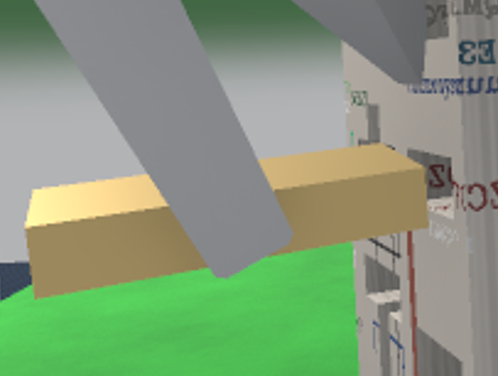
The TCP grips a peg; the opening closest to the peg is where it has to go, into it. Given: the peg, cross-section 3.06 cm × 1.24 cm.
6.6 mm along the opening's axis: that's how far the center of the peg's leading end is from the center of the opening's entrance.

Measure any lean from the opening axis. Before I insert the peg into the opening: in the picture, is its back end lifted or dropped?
Dropped
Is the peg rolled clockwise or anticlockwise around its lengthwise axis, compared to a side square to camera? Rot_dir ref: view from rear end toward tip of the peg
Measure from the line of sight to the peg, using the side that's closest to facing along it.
Clockwise
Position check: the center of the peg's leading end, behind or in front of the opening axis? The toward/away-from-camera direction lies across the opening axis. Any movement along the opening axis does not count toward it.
In front
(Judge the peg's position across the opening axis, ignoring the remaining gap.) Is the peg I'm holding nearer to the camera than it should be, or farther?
It's nearer than it should be.
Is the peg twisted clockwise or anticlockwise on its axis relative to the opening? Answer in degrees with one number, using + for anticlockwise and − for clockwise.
-6
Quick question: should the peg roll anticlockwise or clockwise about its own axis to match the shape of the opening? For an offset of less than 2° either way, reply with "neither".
Anticlockwise
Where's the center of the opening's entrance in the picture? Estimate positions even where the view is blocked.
(429, 181)
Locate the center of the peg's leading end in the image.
(403, 182)
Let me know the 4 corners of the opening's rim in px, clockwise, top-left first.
(406, 147), (451, 157), (454, 219), (409, 201)
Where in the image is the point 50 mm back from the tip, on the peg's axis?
(148, 222)
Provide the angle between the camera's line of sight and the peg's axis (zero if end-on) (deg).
74°
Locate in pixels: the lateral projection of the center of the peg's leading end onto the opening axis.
(399, 184)
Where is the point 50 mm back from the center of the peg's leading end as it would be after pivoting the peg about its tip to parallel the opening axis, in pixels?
(147, 208)
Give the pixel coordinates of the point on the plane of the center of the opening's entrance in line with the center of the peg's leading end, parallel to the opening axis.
(432, 179)
